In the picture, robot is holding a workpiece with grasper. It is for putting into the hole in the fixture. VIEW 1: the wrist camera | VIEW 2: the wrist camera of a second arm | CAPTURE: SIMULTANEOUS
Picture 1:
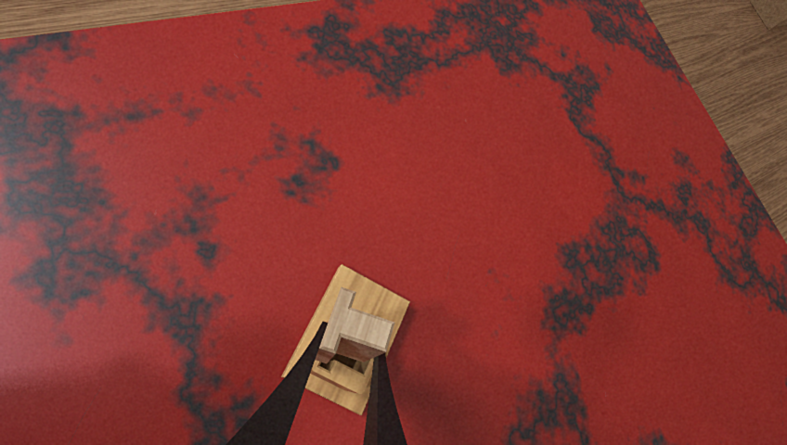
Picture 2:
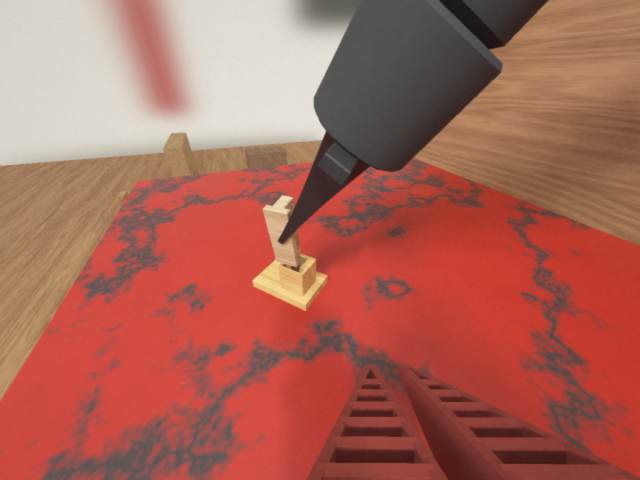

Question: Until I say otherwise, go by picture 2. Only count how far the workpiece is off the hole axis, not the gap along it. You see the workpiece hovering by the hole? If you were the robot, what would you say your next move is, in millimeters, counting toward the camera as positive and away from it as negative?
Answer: -4 mm

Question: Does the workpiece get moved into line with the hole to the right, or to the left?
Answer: right

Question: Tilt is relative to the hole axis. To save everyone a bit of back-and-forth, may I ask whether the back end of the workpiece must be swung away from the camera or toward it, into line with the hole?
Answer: Away

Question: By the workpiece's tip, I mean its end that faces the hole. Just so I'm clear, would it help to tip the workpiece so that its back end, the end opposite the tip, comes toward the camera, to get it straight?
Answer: No

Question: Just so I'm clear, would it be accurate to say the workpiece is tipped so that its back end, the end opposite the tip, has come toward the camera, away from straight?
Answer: Yes

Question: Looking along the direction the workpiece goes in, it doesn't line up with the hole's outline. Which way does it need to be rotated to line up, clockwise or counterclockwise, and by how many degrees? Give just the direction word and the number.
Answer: clockwise 7

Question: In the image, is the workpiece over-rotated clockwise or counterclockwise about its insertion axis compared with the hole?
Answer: counterclockwise

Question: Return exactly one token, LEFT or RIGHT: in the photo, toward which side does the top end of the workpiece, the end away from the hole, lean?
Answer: LEFT

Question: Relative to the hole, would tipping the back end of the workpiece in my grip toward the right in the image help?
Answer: Yes
